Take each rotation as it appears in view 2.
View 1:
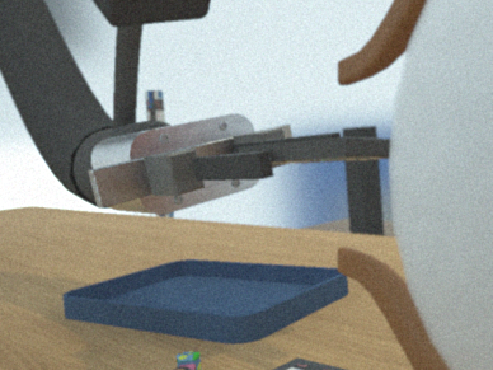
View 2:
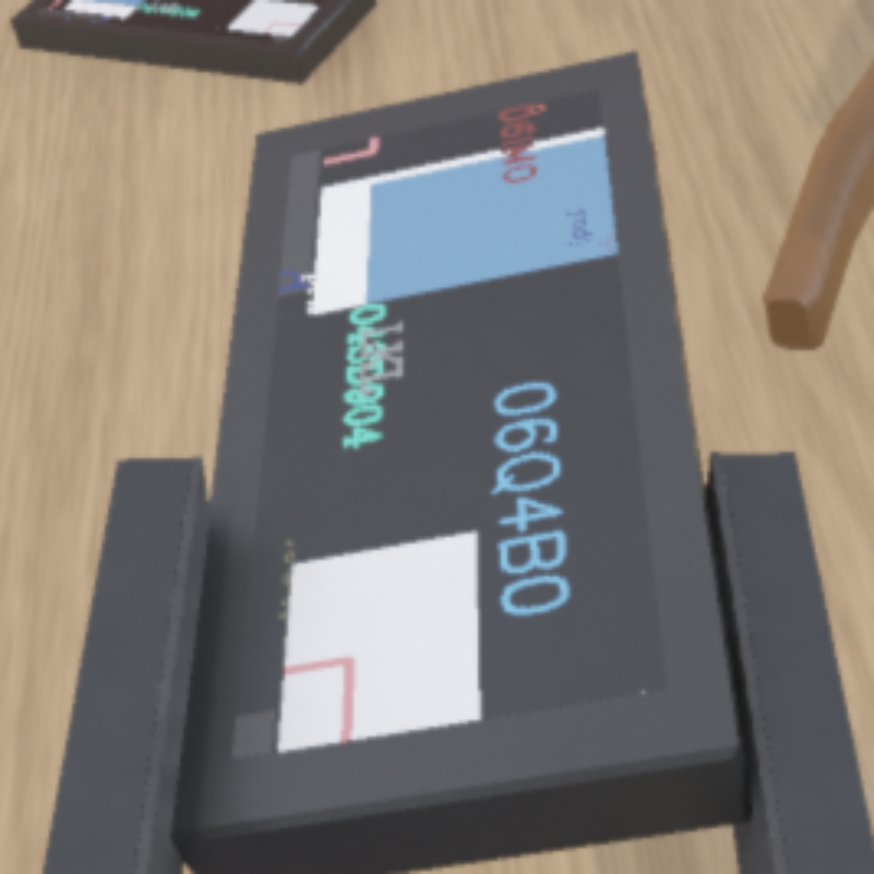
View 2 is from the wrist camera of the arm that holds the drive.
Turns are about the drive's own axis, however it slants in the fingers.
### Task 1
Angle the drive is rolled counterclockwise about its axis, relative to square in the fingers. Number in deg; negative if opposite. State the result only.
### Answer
13
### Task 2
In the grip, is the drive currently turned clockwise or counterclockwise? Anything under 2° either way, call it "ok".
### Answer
counterclockwise
